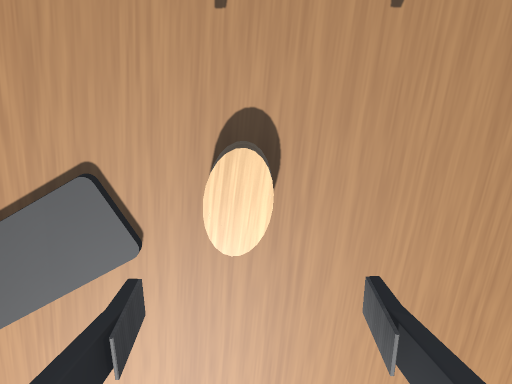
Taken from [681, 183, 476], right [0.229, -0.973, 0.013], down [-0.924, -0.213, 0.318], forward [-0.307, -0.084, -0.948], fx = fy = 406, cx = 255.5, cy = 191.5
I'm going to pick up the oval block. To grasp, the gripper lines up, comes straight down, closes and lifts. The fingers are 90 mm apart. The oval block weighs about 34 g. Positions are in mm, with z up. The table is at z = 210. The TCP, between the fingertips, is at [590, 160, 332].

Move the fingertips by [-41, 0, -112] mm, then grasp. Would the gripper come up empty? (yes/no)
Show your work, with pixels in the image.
Open fingertips: [175, 256] and [303, 255]
Their height above the table: 10 mm
Way in: clear.
The fingers overlap it by 12 mm from their tips.
They only catch its edge, so the first finger pushes it aside.
Answer: yes
